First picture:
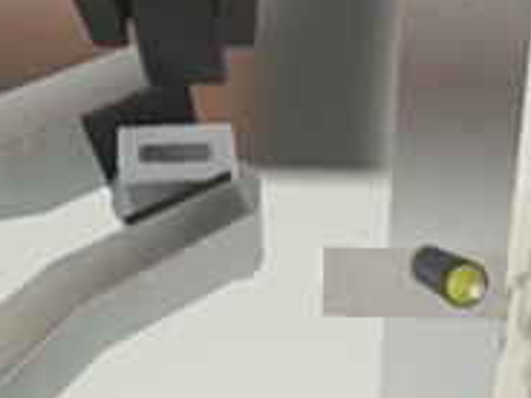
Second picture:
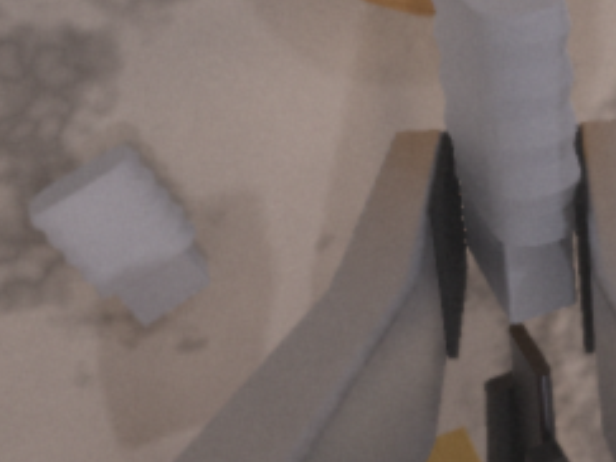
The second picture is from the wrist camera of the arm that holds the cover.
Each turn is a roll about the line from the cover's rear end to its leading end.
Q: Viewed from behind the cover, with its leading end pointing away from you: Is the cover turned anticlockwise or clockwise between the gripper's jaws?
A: anticlockwise
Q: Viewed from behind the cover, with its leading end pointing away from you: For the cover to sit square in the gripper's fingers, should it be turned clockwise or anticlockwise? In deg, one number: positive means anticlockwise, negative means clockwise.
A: -22
